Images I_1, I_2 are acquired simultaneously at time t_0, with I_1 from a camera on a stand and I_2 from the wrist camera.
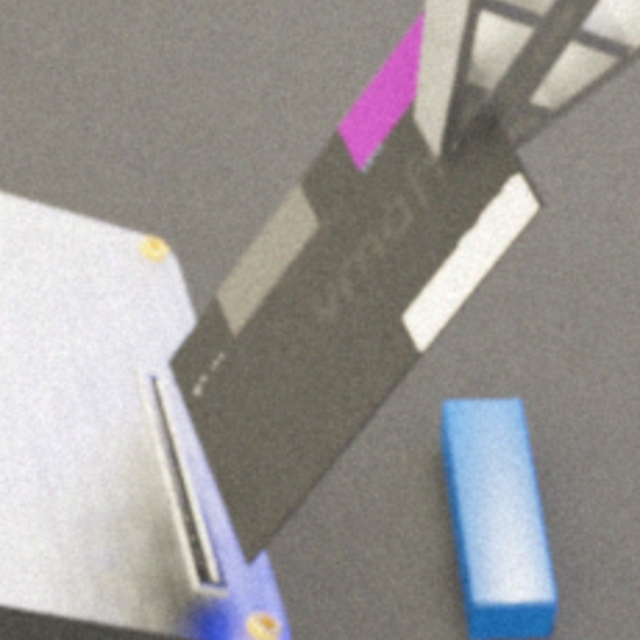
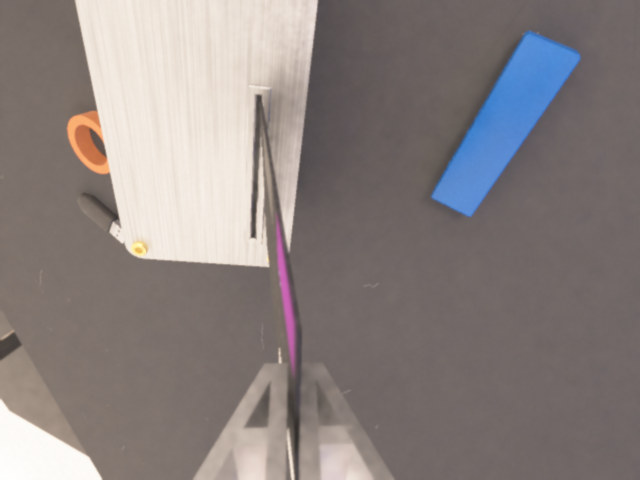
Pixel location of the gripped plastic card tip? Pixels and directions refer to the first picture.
(205,461)

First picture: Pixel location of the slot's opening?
(181,472)

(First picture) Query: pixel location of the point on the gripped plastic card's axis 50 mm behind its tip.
(360,261)

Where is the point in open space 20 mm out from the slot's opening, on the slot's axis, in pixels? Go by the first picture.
(228,391)

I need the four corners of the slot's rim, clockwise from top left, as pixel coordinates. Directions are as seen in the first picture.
(151,377), (159,379), (214,575), (205,573)

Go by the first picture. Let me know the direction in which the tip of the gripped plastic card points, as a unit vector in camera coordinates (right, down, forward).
[-0.59, 0.65, 0.48]

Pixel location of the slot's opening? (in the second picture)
(255,176)

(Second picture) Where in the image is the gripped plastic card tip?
(264,181)

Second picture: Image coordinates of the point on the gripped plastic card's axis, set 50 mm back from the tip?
(278,285)

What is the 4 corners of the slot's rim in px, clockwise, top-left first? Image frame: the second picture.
(256,97), (261,98), (255,238), (251,237)

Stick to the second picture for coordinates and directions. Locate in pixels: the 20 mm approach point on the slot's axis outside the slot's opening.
(250,207)

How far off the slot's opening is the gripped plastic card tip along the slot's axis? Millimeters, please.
3.7 mm

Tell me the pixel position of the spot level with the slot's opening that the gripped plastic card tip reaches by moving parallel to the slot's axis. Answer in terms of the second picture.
(265,176)

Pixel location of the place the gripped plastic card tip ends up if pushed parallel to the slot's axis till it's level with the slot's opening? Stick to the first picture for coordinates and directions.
(197,475)

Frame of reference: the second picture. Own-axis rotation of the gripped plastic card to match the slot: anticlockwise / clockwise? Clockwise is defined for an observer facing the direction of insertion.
Clockwise

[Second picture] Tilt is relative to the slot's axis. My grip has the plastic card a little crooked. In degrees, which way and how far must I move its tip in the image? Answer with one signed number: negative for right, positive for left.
-7.1°

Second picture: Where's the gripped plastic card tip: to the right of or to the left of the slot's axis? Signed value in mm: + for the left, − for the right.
-3.3

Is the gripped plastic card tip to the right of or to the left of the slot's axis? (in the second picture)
Right

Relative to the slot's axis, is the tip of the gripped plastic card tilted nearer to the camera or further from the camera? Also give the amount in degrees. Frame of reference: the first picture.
Nearer, 3.5°

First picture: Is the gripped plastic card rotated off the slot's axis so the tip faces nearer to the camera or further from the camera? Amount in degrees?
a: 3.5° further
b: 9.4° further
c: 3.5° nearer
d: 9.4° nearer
c
